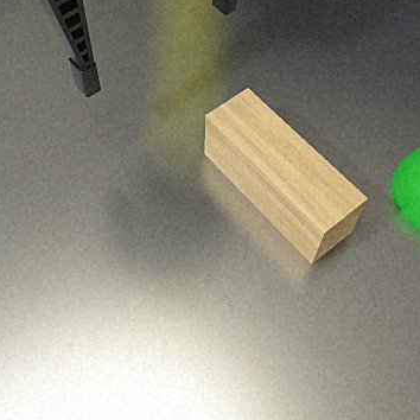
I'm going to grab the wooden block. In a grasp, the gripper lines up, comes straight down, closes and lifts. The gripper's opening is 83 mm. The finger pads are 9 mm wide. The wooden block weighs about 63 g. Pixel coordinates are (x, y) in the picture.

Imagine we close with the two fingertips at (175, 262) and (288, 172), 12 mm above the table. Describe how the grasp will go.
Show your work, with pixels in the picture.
Way in: a finger hits the wooden block at (303, 152).
Answer: A finger hits the wooden block on the way in.
